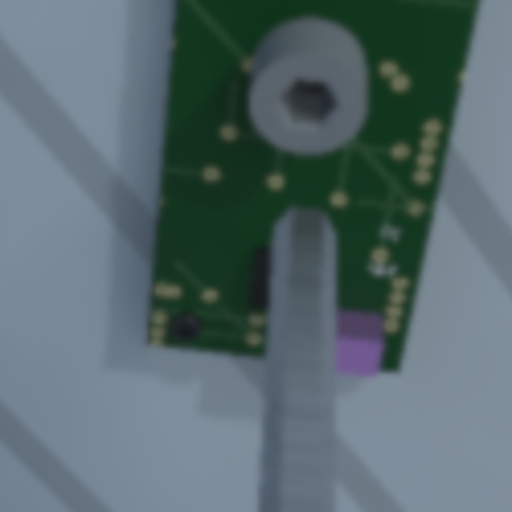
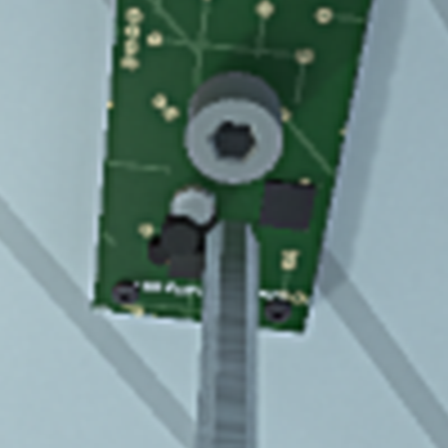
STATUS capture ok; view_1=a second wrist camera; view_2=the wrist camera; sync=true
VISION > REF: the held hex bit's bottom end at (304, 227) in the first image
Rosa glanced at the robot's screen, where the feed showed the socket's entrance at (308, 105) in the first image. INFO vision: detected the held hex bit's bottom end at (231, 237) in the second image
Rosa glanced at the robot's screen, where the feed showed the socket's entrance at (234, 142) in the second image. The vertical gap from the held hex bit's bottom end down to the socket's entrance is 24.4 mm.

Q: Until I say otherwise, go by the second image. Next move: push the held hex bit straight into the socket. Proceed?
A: Yes. It's lined up and straight, so guide it straight in.
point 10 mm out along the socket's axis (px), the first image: (306, 151)
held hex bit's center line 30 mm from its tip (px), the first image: (298, 431)
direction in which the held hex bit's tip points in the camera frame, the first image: [0.05, -0.55, 0.83]
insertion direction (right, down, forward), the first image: [0.05, -0.55, 0.83]
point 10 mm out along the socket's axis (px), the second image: (233, 178)
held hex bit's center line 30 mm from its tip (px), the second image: (228, 397)
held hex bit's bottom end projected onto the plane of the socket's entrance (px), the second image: (234, 142)
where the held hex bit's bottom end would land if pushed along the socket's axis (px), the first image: (308, 105)
